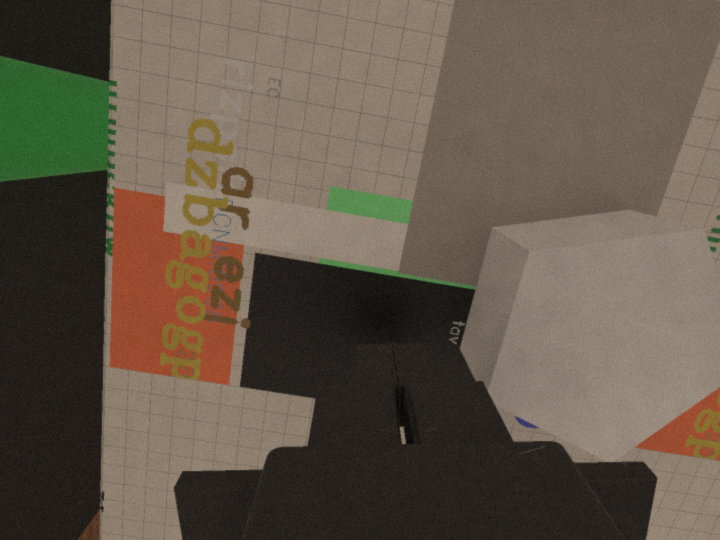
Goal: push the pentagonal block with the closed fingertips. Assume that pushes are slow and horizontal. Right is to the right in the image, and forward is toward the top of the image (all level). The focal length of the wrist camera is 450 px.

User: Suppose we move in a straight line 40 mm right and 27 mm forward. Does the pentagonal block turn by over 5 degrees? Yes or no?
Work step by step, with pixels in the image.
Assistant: The push goes from (391, 359) to (507, 289).
In the image, it goes mostly right.
The center of mass is at (584, 324). Projected to the push's height, it's at (578, 319).
The push's line passes above the center of mass.
Pushing right, above the center of mass, turns it clockwise.
Answer: Yes
